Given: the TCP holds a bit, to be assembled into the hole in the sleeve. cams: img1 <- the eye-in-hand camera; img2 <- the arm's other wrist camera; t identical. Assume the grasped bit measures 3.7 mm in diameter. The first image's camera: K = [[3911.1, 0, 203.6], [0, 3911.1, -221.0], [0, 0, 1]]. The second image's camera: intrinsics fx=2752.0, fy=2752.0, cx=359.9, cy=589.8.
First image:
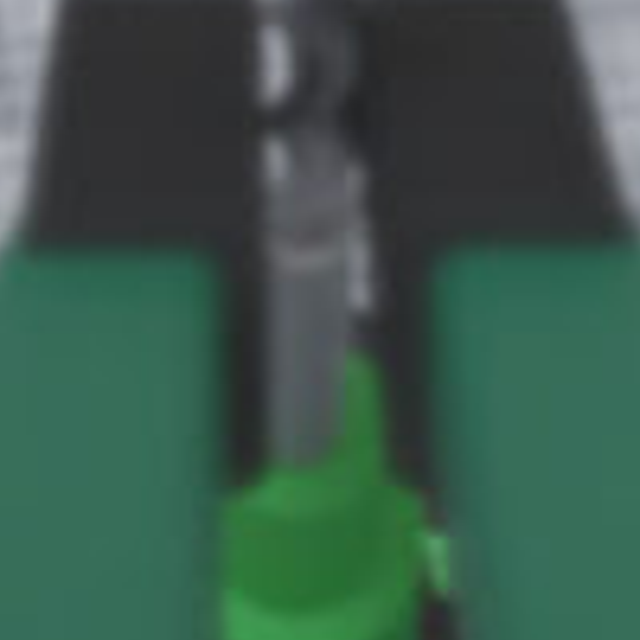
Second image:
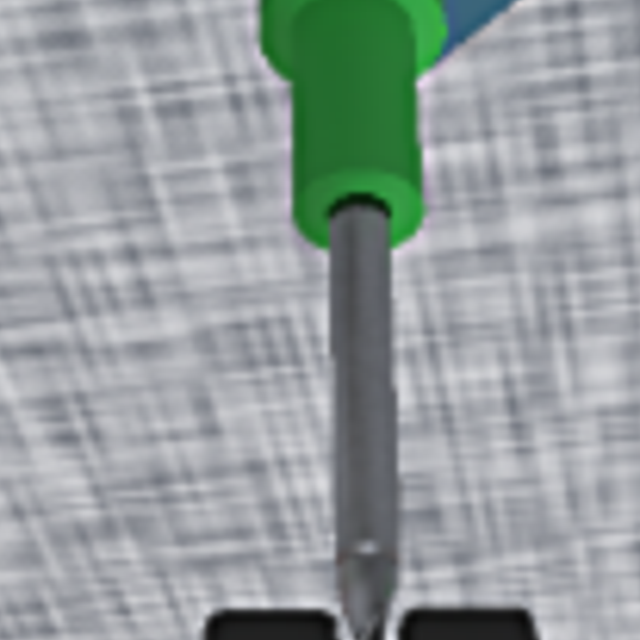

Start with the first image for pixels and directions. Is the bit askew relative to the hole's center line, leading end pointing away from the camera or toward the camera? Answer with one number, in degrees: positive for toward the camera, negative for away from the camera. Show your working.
Leading end at (296, 427)
30 mm back along its center line: (309, 169)
If it were straight, that would be at (300, 152)
The difference has a component of 16.5 px toward the camera
At about 26.29 px/mm, that's 16.5 / 26.29 = 0.6 mm
Its tail end leans asin(0.6 / 30) = 1° that way, so its leading end points away from the camera
So: -1

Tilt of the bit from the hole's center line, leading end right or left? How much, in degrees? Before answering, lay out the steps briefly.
Leading end at (296, 427)
30 mm back along its center line: (309, 169)
If it were straight, that would be at (300, 152)
The difference has a component of 8.5 px right
At about 28.34 px/mm, that's 8.5 / 28.34 = 0.3 mm
Its tail end leans asin(0.3 / 30) = 1° that way, so its leading end points left
So: left, 1°
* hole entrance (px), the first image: (296, 424)
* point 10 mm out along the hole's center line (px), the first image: (297, 343)
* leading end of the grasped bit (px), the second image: (359, 222)
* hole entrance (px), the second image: (358, 214)
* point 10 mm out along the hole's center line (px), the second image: (363, 344)
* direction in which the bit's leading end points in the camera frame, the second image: [-0.02, -0.83, 0.56]
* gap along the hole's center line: 1.1 mm
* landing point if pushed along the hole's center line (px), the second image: (358, 208)
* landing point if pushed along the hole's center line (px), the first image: (296, 436)

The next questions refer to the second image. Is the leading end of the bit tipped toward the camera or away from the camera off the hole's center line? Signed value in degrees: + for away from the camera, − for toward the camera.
1

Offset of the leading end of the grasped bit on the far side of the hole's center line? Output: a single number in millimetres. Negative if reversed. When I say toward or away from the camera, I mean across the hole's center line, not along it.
-0.5
